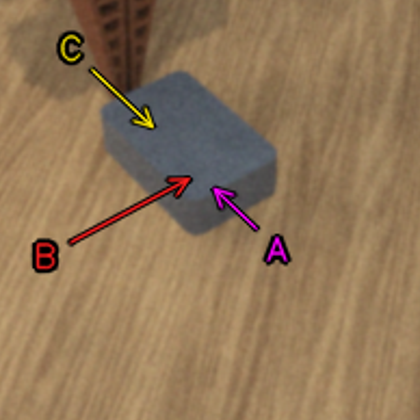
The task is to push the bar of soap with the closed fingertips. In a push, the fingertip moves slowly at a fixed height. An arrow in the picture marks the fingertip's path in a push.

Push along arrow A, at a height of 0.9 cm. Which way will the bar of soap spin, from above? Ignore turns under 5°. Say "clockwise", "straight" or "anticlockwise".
straight
